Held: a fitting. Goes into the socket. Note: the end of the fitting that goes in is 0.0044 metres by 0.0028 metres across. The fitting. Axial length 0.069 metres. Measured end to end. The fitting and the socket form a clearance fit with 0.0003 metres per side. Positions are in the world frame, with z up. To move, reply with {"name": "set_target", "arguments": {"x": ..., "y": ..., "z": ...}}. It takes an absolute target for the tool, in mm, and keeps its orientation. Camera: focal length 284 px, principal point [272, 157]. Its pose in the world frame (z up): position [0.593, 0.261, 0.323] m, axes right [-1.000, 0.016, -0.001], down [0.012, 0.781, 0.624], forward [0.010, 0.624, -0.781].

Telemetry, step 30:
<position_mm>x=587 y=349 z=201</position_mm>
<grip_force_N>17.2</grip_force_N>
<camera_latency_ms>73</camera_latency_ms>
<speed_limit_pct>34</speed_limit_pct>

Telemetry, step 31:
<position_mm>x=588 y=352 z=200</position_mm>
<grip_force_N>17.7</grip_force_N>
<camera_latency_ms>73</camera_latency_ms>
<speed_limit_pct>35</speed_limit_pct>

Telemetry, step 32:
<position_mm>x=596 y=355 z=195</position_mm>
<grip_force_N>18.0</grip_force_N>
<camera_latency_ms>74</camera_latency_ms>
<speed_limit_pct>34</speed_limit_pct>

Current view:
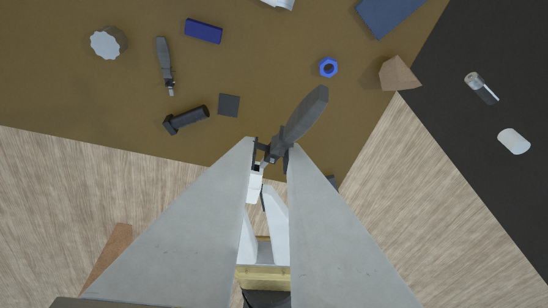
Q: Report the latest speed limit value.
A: 34%
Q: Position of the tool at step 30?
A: x=587 y=349 z=201
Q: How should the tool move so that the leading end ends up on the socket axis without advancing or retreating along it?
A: {"name": "set_target", "arguments": {"x": 598, "y": 355, "z": 195}}
